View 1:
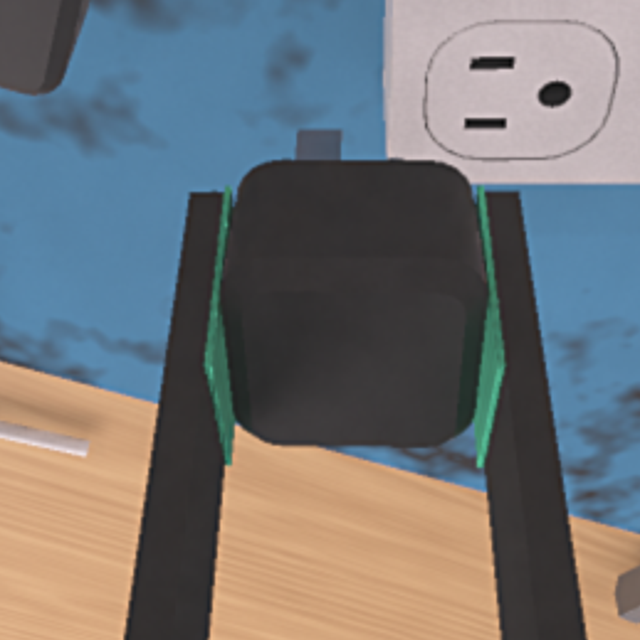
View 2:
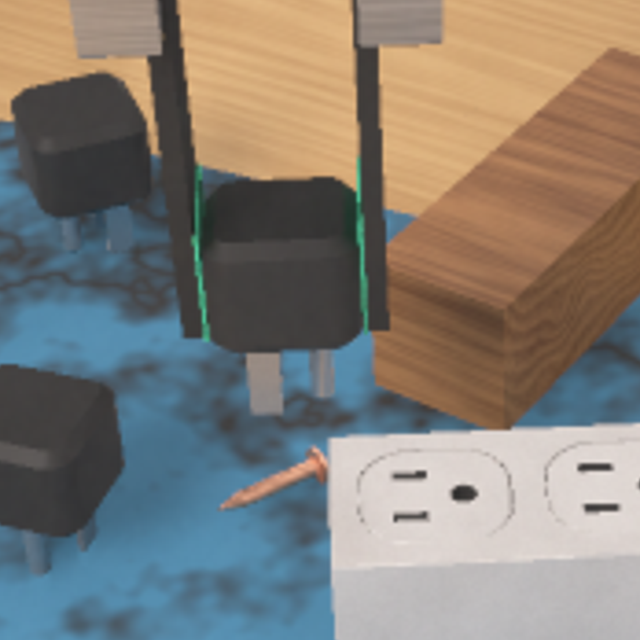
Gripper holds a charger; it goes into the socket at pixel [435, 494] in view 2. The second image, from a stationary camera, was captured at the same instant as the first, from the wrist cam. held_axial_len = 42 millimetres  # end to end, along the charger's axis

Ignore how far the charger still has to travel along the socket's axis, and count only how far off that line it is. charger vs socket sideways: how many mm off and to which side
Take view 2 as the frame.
27.5 mm, left
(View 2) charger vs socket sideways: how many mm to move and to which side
27.5 mm, right
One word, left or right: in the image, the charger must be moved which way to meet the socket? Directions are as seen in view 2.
right
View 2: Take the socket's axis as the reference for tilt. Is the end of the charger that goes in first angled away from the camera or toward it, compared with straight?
toward
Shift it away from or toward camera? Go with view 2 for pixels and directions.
Toward
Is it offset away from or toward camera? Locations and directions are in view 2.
Away
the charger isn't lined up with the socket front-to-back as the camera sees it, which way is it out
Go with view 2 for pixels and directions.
back, away from the camera
